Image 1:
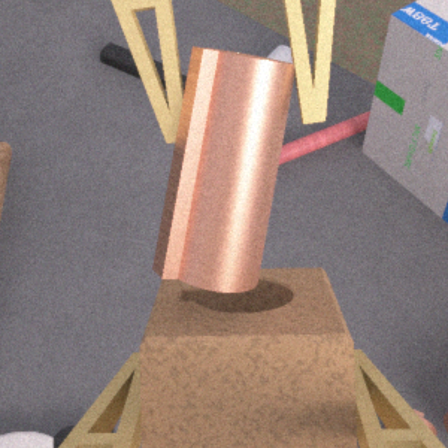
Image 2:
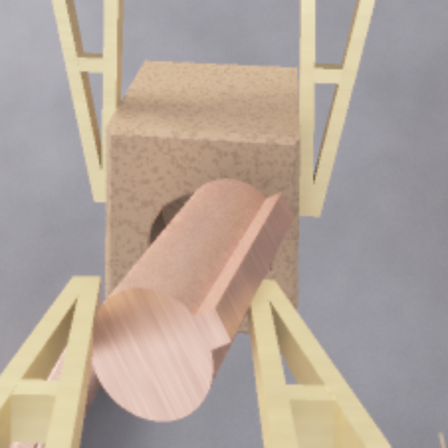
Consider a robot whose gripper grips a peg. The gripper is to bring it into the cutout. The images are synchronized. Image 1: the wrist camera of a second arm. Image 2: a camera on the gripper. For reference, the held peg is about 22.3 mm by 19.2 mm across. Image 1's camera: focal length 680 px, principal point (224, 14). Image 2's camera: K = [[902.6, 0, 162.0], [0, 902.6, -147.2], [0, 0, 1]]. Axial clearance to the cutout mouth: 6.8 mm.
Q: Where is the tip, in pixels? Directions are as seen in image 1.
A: (212, 273)
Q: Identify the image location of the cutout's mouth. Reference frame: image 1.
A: (243, 293)
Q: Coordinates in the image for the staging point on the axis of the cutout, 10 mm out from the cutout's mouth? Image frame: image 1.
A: (242, 246)
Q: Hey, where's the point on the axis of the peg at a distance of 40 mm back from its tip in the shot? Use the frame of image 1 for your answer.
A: (246, 83)
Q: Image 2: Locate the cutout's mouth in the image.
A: (201, 247)
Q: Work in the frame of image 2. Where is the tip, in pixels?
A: (231, 228)
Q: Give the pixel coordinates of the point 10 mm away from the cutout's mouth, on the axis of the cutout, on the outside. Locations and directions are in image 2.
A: (196, 271)
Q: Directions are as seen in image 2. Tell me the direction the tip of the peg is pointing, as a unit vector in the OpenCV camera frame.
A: [0.33, -0.01, 0.94]
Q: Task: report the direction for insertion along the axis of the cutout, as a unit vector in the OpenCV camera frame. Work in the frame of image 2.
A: [0.14, -0.03, 0.99]
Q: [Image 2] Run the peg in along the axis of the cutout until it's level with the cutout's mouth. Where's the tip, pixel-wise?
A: (233, 213)
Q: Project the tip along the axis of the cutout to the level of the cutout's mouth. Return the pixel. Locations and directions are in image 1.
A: (213, 306)
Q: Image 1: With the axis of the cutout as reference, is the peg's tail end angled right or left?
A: right
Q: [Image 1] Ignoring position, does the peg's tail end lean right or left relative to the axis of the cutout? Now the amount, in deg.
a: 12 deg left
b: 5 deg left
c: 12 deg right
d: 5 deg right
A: c
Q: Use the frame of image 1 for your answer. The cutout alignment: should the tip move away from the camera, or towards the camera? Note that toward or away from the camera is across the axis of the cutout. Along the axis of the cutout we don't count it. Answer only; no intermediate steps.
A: away
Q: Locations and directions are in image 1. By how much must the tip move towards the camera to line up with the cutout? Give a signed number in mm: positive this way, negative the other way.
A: -7
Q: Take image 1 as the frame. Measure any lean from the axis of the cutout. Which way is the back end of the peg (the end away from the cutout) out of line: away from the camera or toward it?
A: Toward it
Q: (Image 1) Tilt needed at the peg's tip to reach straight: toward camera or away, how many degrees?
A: Toward, 2°
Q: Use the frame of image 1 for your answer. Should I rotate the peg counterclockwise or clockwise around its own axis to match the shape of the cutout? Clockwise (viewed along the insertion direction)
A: clockwise
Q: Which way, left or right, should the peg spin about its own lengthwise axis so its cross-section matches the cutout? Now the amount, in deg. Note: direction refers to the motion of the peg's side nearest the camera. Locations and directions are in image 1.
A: left, 30 deg
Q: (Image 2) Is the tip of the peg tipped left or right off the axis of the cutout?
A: right
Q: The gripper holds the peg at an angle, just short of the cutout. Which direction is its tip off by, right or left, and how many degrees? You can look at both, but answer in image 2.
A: Right, 12 degrees
